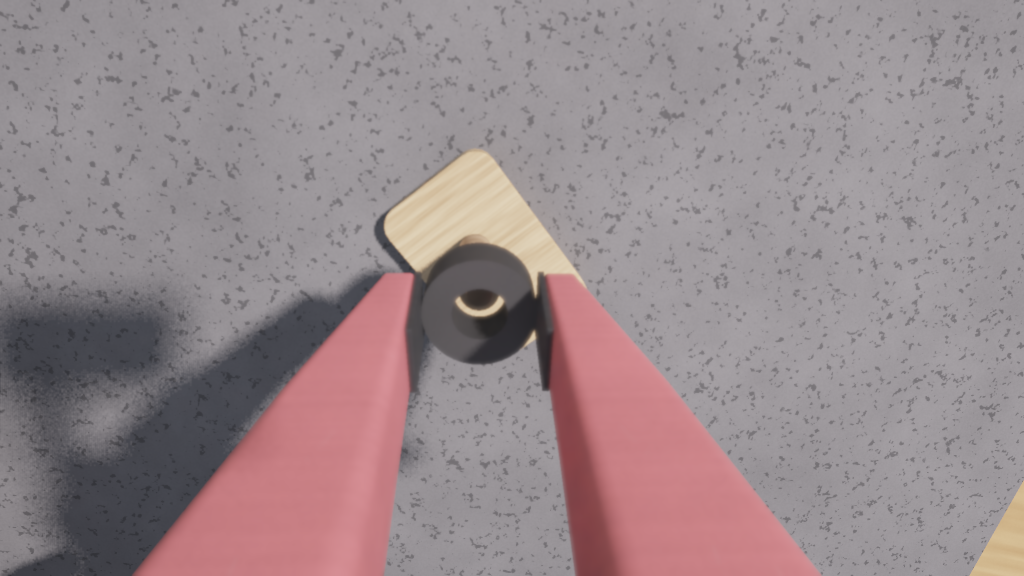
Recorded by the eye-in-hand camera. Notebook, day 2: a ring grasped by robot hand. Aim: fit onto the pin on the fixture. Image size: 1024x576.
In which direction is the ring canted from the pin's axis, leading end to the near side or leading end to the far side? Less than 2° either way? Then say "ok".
Near side

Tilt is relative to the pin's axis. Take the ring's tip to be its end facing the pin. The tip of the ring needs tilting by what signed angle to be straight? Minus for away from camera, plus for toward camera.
-4°

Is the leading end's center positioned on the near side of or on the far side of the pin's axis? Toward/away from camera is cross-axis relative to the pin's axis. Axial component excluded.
Near side

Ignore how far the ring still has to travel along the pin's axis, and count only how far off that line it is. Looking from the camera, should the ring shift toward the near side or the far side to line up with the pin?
Far side

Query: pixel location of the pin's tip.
(479, 294)

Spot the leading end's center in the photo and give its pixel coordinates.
(479, 292)

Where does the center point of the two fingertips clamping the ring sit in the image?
(479, 300)

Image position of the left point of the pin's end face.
(466, 295)

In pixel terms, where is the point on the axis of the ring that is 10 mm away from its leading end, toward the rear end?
(479, 309)

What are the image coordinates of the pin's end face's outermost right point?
(492, 293)

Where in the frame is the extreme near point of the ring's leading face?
(474, 242)

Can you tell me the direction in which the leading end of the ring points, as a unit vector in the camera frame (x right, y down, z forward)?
[-0.05, -0.40, 0.91]

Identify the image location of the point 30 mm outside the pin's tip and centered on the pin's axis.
(484, 341)

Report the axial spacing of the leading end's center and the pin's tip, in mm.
3.2 mm

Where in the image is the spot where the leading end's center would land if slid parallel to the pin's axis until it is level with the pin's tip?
(479, 288)
